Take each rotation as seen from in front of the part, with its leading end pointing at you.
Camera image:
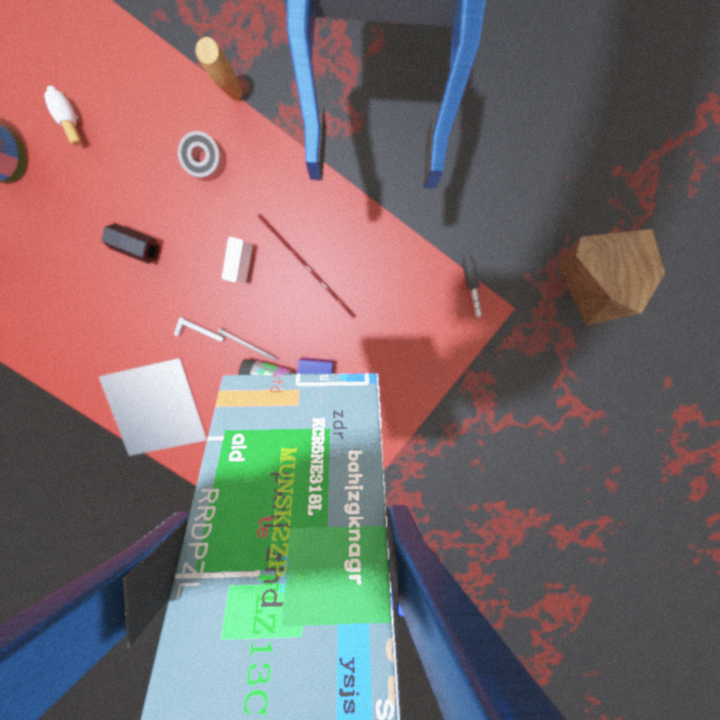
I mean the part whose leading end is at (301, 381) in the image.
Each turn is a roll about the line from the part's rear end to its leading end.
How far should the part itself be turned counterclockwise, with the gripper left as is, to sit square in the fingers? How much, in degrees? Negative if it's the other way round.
-3
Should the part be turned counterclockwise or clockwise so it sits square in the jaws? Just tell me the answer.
clockwise
